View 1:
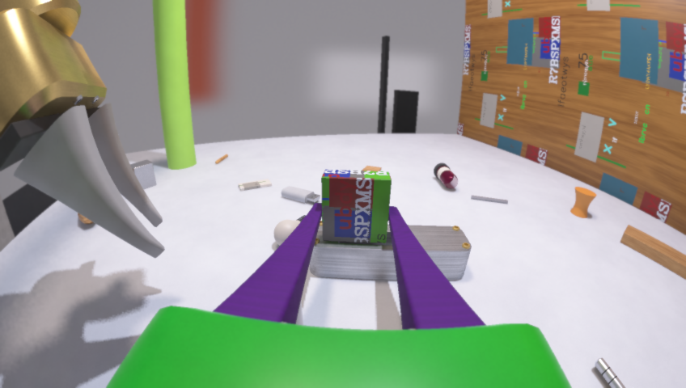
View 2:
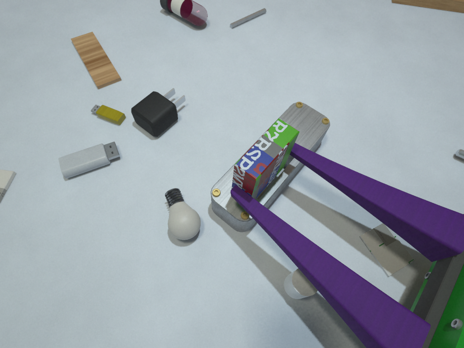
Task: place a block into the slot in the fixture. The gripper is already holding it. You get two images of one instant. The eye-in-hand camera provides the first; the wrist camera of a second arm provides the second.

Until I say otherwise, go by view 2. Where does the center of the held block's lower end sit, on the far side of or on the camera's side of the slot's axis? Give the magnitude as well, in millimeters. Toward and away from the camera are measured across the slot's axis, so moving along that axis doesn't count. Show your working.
View 2: leading end at (258,181), slot at (267,169)
View 1: leading end at (354,236), slot at (372,237)
Let g be the gap along the axis, d the offset away from view 2's camera, and s the offset to the right in view 2
s ≈ -4.2 mm
In view 2 it looks -9.7 mm out along the axis: 0.49 g + 0.87 d + 0.02 s = -9.7
In view 1 it looks -0.3 mm out along the axis: 0.86 g + 0.23 d - 0.46 s = -0.3
Solving: g = 0.4 mm, d = -11.3 mm
=> 11.3 mm to the camera's side
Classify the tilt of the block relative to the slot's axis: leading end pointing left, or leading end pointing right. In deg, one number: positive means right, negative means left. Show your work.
Leading end at (258,181)
30 mm back along its center line: (264,160)
If it were straight, that would be at (263,159)
The difference has a component of 0.6 px right
At about 1.63 px/mm, that's 0.6 / 1.63 = 0.4 mm
Its upper end leans asin(0.4 / 30) = 1° that way, so its leading end points left
=> -1
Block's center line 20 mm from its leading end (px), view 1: (355,210)
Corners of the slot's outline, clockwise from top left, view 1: (340,229), (402,232), (406,245), (338,243)
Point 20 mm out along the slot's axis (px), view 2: (272,155)
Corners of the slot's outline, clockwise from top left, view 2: (275,142), (295,156), (258,199), (238,183)
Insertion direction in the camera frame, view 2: [-0.04, 0.46, 0.89]
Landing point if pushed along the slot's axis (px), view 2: (258,181)
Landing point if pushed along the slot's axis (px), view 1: (354,237)
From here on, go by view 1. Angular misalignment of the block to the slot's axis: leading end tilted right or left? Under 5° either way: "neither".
neither
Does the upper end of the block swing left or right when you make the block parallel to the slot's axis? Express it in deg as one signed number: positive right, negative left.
0
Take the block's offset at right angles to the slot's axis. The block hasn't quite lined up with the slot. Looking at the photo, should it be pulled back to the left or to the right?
It should be pulled back to the right.
